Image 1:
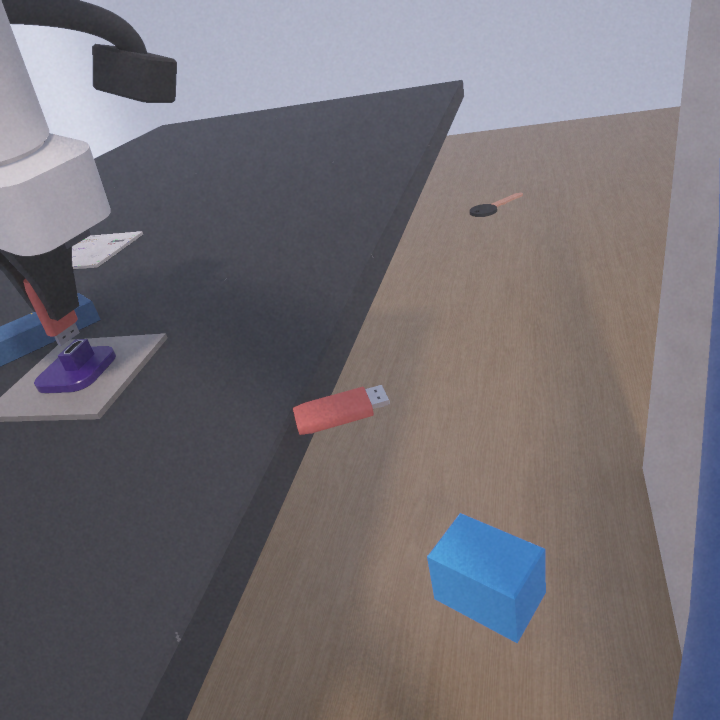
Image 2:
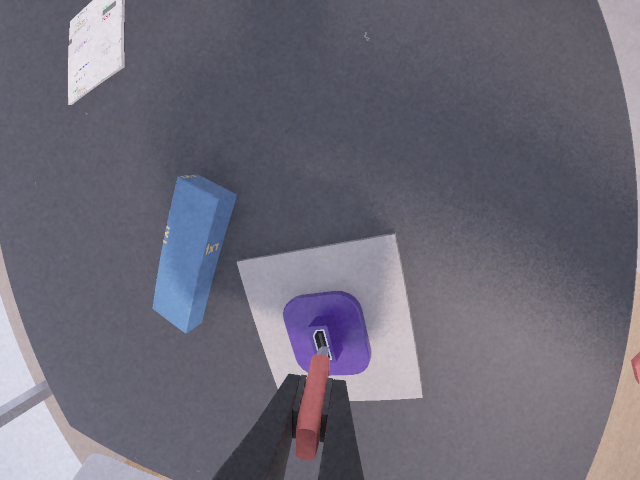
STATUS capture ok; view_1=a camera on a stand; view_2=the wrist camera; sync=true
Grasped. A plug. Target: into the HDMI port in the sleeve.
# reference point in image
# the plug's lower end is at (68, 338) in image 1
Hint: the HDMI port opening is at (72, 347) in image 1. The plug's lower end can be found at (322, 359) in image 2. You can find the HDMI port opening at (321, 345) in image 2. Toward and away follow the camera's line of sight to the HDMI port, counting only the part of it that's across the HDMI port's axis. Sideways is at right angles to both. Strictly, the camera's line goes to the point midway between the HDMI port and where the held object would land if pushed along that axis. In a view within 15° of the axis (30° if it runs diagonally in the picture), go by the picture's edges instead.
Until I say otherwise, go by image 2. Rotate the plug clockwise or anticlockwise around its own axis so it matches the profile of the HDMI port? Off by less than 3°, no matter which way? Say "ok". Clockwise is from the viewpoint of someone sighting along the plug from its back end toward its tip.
Anticlockwise
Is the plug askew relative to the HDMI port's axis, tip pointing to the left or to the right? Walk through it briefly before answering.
Tip at (322, 359)
30 mm back along its center line: (312, 410)
If it were straight, that would be at (295, 402)
The difference has a component of 18.9 px to the right
At about 2.85 px/mm, that's 18.9 / 2.85 = 6.6 mm
Its back end leans asin(6.6 / 30) = 13° that way, so its tip points to the left
Answer: Left
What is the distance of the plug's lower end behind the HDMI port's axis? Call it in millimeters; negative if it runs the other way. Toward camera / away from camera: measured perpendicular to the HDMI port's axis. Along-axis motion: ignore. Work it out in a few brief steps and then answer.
Image 2: tip at (322, 359), HDMI port at (321, 345)
Image 1: tip at (68, 338), HDMI port at (72, 347)
Let g be the gap along the axis, d the offset away from image 2's camera, and s the offset to the right in image 2
s ≈ 3.4 mm
In image 2 it looks 4.8 mm out along the axis: 0.59 g + 0.81 d - 0.02 s = 4.8
In image 1 it looks 5.8 mm out along the axis: 0.92 g - 0.04 d - 0.38 s = 5.8
Solving: g = 7.7 mm, d = 0.4 mm
Answer: 0.4
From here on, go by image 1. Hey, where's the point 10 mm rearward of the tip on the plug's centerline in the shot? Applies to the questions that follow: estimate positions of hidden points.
(62, 325)
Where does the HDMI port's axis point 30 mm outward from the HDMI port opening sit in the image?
(50, 304)
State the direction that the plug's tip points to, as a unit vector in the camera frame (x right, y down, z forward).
[0.02, 0.74, 0.67]
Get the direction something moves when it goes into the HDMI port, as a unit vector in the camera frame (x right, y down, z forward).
[0.17, 0.83, 0.53]
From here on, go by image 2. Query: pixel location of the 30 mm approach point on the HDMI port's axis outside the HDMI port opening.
(295, 384)
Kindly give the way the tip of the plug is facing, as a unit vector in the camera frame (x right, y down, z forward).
[0.10, -0.31, 0.95]
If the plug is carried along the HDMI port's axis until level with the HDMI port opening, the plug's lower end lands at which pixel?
(328, 349)
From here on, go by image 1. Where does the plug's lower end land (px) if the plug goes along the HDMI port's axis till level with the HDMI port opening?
(73, 349)
